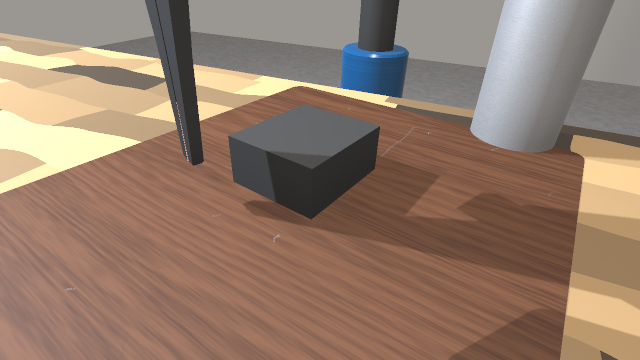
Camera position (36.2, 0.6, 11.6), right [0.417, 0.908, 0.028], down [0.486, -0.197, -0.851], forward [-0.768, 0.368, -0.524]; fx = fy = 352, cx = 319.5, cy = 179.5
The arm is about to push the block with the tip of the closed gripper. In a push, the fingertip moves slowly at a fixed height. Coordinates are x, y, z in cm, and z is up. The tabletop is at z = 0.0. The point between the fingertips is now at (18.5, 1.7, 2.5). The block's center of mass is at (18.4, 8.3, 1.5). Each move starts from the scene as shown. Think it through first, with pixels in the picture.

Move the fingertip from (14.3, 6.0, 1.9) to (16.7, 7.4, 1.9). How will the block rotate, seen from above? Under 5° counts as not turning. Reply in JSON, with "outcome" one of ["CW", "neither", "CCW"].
Center of mass: (307, 153)
Path: (253, 129) to (284, 140)
The line of the push goes through the center of mass.
That leaves almost no lever to turn it.
Answer: {"outcome": "neither"}

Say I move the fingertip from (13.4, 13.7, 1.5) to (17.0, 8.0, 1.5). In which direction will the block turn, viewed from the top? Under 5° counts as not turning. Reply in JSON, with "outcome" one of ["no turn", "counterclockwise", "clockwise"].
Center of mass: (307, 153)
Path: (346, 115) to (295, 146)
Looking along the push, its line passes 1.3 cm right of the center of mass.
Pushing on the right turns it counterclockwise.
Answer: {"outcome": "counterclockwise"}

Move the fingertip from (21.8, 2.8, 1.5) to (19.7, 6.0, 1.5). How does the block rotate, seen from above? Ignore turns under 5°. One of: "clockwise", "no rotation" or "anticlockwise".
Center of mass: (307, 153)
Path: (231, 202) to (279, 170)
Looking along the push, its line passes 0.1 cm left of the center of mass.
That leaves almost no lever to turn it.
Answer: no rotation

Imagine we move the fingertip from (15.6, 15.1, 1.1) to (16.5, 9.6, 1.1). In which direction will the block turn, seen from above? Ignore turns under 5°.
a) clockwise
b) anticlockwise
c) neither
Center of mass: (307, 153)
Path: (376, 128) to (314, 144)
Looking along the push, its line passes 1.6 cm right of the center of mass.
Pushing on the right turns it counterclockwise.
Answer: b

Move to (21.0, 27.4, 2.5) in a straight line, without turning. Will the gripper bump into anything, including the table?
Path of the gripper's tip: (194, 160) to (556, 114)
Height above the table: 2.5 cm to 2.5 cm
After 2.4 cm, a finger hits the block at (237, 139).
Answer: Yes
